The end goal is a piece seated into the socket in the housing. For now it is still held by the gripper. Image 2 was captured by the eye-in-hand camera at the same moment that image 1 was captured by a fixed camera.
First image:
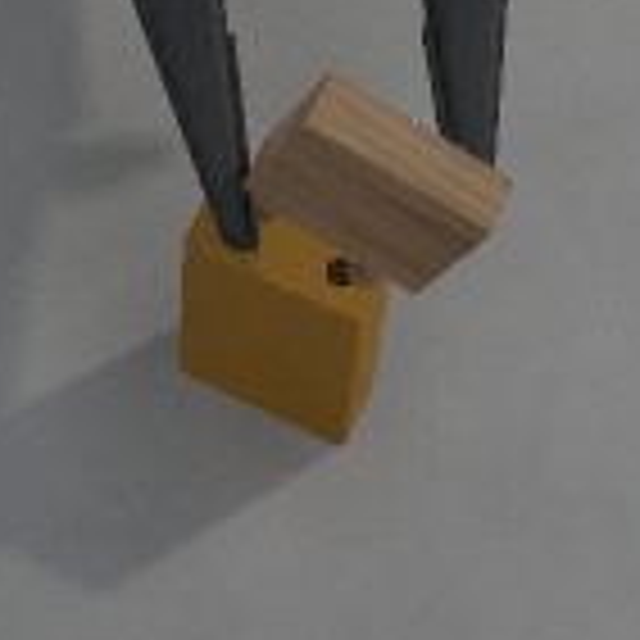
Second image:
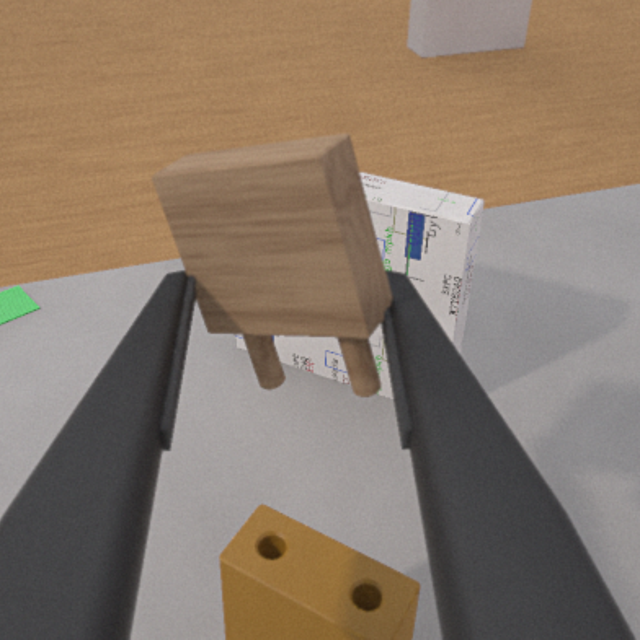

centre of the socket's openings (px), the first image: (288, 247)
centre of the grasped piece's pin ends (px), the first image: (308, 245)
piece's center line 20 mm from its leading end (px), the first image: (347, 209)
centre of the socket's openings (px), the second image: (318, 569)
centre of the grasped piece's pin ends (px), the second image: (318, 386)
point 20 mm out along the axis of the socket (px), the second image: (320, 504)
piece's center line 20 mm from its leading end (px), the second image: (291, 300)
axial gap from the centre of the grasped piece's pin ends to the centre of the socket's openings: 33.5 mm
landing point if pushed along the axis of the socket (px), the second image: (315, 498)
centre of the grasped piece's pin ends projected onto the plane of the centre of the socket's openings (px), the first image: (299, 330)

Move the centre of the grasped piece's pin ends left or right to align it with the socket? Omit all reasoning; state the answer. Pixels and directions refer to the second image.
right

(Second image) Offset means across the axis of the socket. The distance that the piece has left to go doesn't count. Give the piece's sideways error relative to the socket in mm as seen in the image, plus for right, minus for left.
-1.1 mm

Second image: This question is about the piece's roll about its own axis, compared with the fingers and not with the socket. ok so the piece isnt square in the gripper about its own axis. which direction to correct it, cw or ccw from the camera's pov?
ccw

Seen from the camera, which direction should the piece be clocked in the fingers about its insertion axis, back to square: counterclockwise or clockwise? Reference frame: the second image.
counterclockwise

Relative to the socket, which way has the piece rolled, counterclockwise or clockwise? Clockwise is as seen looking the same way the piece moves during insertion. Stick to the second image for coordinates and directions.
counterclockwise

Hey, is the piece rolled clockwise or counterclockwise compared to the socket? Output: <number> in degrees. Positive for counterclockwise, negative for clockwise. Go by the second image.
3

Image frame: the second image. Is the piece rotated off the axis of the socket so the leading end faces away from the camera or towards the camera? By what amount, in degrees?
10° towards

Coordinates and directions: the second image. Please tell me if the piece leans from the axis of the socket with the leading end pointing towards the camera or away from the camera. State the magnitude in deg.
10° towards

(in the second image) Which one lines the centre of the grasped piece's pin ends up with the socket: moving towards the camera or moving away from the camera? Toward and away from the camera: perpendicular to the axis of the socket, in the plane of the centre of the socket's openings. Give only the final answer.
towards

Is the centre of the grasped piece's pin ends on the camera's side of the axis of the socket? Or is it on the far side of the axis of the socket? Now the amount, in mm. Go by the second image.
17.8 mm to the far side

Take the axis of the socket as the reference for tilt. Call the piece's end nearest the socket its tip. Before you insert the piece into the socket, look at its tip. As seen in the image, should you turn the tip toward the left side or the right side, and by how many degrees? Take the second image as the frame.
The left side, 17 degrees

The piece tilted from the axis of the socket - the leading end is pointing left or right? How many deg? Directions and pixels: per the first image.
18° left
